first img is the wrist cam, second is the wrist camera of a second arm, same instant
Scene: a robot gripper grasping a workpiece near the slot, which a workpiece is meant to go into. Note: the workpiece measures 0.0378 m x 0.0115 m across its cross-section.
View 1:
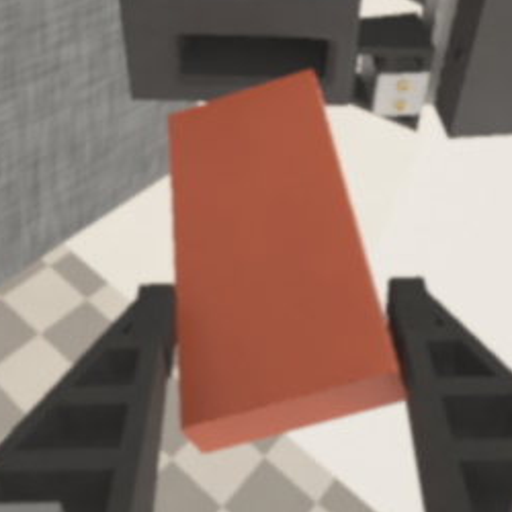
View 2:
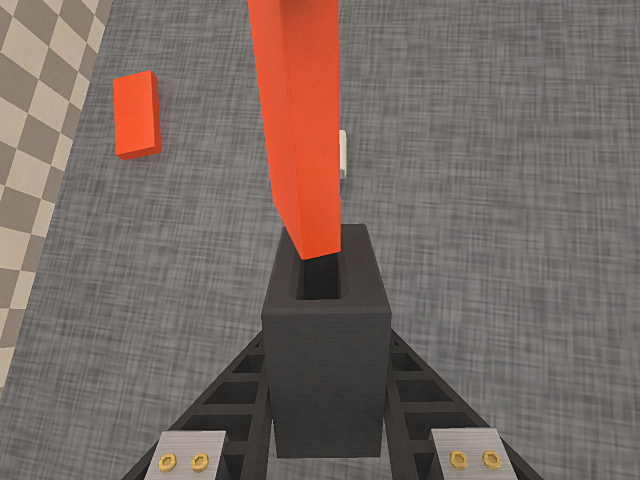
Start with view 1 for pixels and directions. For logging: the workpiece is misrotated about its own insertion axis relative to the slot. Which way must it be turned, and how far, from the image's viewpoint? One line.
clockwise 19 degrees
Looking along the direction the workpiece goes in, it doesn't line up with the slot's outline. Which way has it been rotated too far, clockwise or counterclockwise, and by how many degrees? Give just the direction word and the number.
counterclockwise 19
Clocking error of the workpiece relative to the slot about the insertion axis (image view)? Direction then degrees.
CCW 19 deg
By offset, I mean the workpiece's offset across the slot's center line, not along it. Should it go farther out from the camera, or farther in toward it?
Farther in toward the camera, 5 mm.
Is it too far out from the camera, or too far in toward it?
Too far out from the camera, 5 mm.
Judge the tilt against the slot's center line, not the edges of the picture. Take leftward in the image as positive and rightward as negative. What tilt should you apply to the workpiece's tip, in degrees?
-8°
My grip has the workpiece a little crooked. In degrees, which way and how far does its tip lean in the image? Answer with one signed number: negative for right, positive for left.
8°
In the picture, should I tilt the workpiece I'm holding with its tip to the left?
No
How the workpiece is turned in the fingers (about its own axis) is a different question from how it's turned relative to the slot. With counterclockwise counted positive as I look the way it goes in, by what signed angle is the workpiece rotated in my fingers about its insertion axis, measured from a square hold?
15°
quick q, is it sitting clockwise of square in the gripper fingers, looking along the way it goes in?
no
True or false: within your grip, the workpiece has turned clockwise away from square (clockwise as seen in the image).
False
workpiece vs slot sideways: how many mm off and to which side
1 mm, left
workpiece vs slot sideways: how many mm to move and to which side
1 mm, right
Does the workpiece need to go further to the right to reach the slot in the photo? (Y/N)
Y
